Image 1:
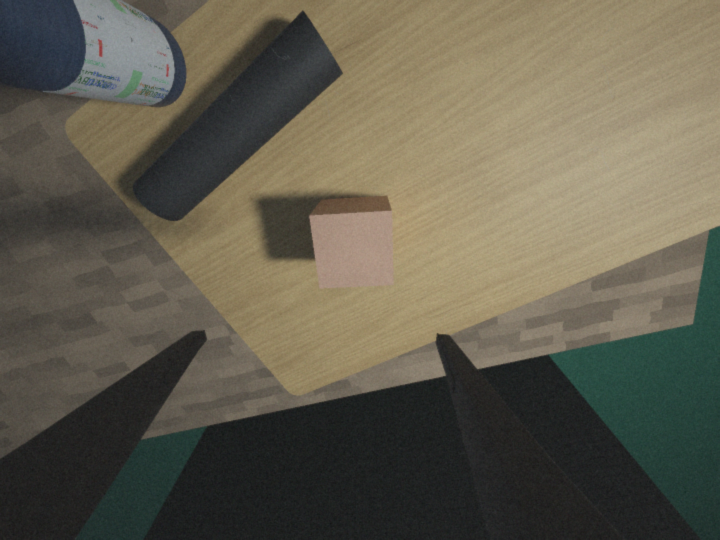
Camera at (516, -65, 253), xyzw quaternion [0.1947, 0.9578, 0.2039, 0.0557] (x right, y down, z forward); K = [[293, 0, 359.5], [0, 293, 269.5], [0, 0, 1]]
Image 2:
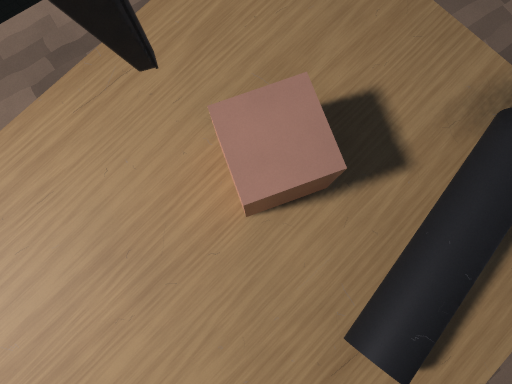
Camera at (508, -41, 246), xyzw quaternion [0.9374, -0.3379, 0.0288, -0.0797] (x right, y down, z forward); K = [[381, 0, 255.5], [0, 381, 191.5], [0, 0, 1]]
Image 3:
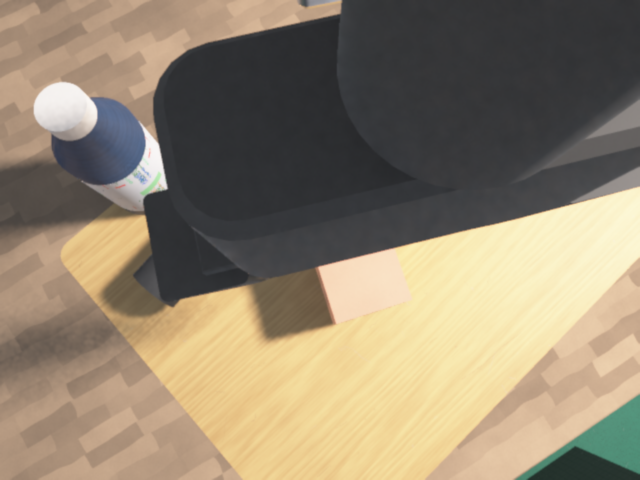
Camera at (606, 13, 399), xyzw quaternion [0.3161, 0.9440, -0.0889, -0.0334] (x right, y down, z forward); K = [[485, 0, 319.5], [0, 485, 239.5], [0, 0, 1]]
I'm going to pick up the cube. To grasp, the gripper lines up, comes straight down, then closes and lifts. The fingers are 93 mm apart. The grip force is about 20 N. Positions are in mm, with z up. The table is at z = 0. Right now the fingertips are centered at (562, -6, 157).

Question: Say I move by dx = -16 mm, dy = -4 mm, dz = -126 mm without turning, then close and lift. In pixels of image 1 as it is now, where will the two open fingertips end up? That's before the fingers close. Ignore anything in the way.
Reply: (301, 226) and (420, 227)

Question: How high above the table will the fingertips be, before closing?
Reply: 31 mm

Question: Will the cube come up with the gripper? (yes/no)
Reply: yes
